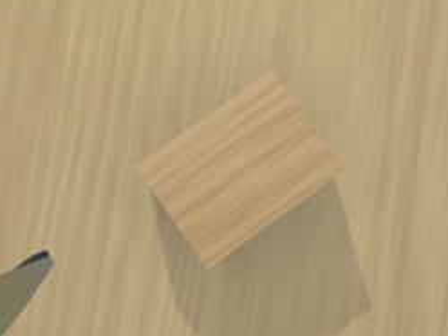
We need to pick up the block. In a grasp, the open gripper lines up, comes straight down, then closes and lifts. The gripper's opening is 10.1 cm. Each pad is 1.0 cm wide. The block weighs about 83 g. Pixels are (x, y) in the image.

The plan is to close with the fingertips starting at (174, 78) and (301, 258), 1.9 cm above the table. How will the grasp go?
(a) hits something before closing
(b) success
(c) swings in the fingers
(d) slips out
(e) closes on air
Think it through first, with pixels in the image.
Way in: clear.
The fingers overlap it by 1.6 cm from their tips.
Width at the pads: 5.3 cm
Once gripped, the pads press on it head-on.
Weight: about 83 g
Center of mass: (239, 169), 0.1 cm horizontally from the middle of where it's gripped
The pads can hold that.
Answer: b
